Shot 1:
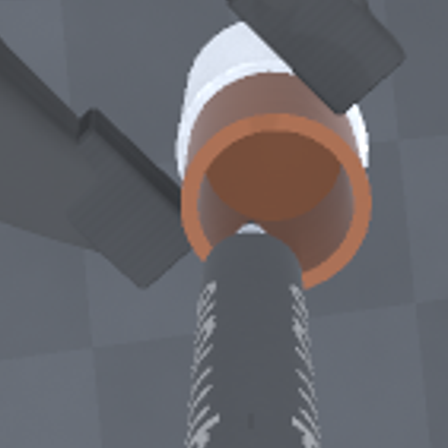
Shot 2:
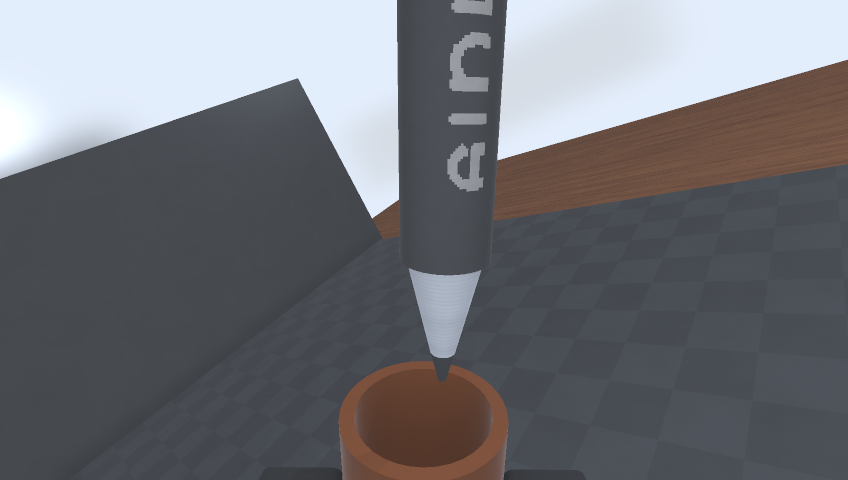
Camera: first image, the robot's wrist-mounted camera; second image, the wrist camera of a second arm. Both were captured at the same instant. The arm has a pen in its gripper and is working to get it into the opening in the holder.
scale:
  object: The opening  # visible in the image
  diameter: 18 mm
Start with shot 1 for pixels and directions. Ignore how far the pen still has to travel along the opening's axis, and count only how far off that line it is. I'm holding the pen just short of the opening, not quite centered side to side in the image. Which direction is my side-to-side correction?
Rightward.
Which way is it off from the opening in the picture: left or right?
Left
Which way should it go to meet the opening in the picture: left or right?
Right
